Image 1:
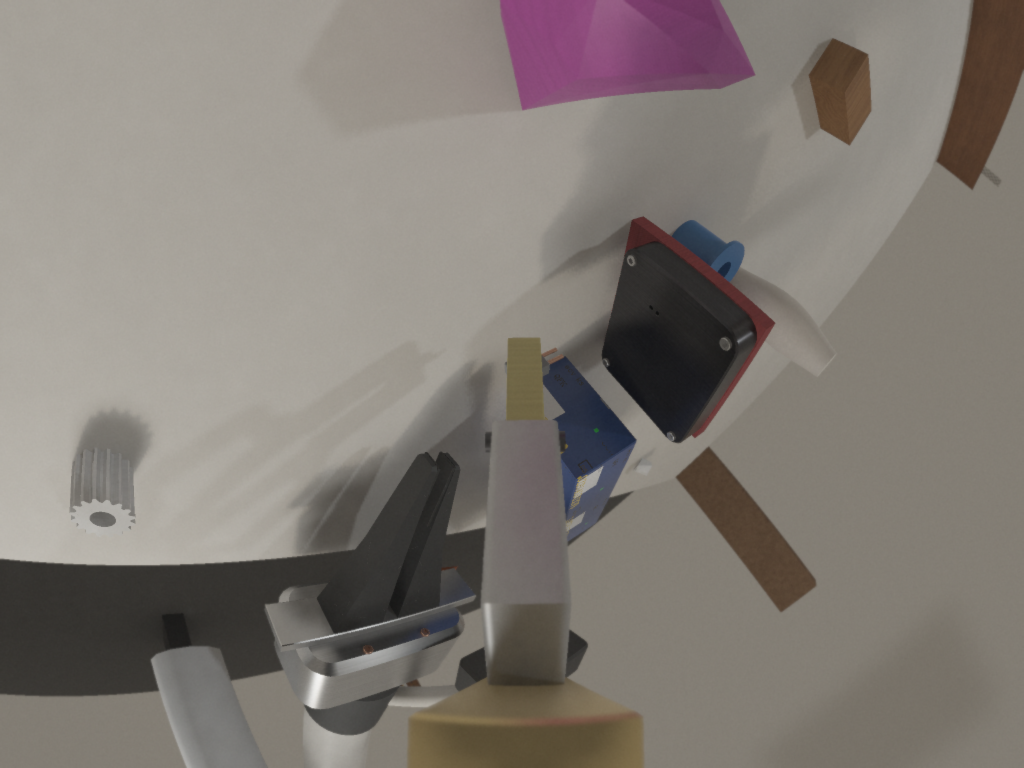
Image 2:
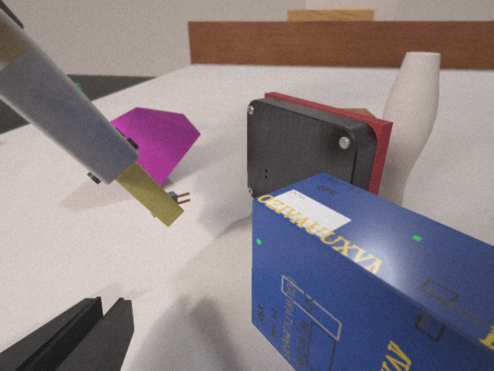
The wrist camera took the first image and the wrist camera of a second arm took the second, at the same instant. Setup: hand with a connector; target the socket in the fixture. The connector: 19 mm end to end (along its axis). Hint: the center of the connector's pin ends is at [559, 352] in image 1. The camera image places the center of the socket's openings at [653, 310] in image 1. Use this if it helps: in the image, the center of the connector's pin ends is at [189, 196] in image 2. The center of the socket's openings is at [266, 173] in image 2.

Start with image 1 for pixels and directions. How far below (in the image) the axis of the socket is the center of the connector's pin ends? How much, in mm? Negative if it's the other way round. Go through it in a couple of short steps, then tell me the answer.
Tip at [559, 352], socket at [653, 310]
Gap along the axis ≈ 44.5 mm
Pushed straight in, it lands at [654, 307]
Its miss has a component of 2.8 px toward the top of the picture
Scale that way ≈ 2.65 px/mm
Offset = 2.8 / 2.65 = 1.1 mm
Answer: -1.1
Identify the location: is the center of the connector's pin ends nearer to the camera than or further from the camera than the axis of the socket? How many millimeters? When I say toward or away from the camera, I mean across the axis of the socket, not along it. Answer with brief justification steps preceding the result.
Image 1: tip at [559, 352], socket at [653, 310]
Image 2: tip at [189, 196], socket at [266, 173]
Let g be the gap along the axis, d the offset away from image 1's camera, and s the offset downward in image 1
s ≈ -1.1 mm
In image 1 it looks 33.8 mm out along the axis: 0.77 g + 0.63 d = 33.8
In image 2 it looks 37.6 mm out along the axis: 0.83 g - 0.25 d - 0.51 s = 37.6
Solving: g = 44.4 mm, d = -0.7 mm
Answer: nearer, 0.7 mm
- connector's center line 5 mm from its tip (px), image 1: [546, 358]
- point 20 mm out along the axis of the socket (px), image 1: [615, 329]
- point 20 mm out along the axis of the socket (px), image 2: [234, 183]
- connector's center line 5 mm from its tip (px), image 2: [179, 199]
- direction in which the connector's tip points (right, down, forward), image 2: [0.83, -0.25, 0.50]
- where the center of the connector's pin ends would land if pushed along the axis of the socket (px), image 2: [264, 173]
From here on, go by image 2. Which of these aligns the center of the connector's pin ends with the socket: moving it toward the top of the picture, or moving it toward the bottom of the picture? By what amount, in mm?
down, 0.4 mm
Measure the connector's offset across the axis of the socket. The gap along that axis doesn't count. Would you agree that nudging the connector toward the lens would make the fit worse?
No
